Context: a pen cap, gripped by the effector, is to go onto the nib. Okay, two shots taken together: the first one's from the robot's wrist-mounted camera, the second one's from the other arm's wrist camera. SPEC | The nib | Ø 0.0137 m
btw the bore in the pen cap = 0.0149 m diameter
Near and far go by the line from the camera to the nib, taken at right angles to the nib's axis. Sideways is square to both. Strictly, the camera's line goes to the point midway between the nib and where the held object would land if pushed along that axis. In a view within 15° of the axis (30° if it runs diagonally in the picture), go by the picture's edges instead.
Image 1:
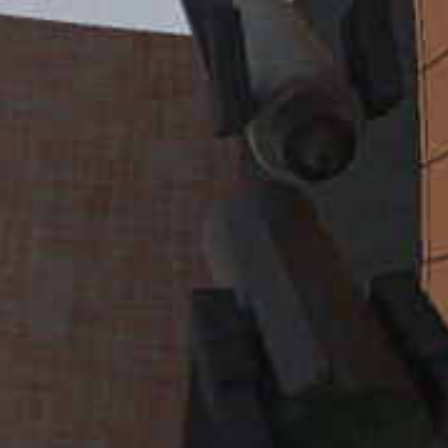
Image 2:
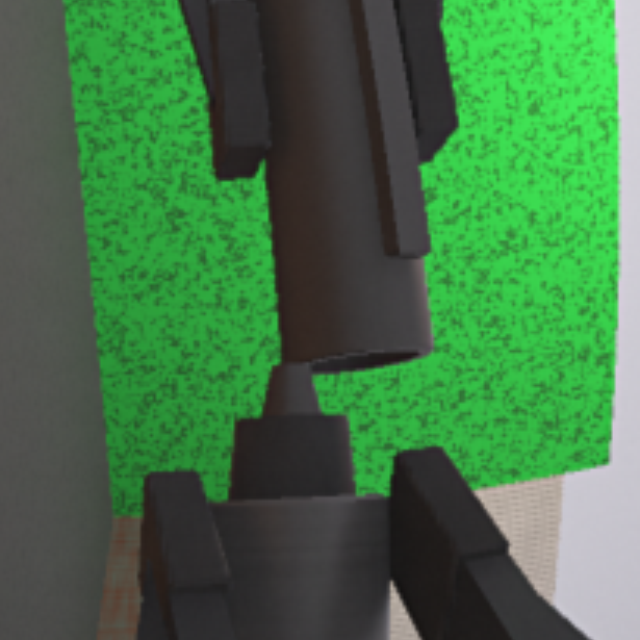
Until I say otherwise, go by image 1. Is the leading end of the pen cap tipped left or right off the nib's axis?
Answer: left
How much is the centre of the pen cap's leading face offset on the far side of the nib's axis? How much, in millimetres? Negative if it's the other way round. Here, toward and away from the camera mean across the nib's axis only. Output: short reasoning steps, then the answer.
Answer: Image 1: leading end at [260, 230], nib at [327, 162]
Image 2: leading end at [358, 362], nib at [290, 365]
Let g be the gap along the axis, d the offset away from image 1's camera, and s the offset to the right in image 1
s ≈ -13.8 mm
In image 1 it looks 4.7 mm out along the axis: 0.45 g + 0.89 d + 0.09 s = 4.7
In image 2 it looks -0.3 mm out along the axis: 0.99 g - 0.1 d + 0.07 s = -0.3
Solving: g = 1.3 mm, d = 6.0 mm
Final answer: +6.0
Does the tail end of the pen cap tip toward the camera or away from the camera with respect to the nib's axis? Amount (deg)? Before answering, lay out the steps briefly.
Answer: If it were straight, the pen cap would be seen about 29° from end-on
It's seen about 31° from end-on
Its tail end leans 31 - 29 = 2° away from the camera, so its leading end points toward the camera
Final answer: 2° away
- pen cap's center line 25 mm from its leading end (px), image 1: [296, 315]
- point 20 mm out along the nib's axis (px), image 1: [358, 217]
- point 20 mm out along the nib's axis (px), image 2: [284, 193]
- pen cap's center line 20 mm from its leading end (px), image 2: [341, 206]
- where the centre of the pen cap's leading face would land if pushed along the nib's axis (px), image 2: [358, 373]
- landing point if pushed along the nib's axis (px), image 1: [259, 227]
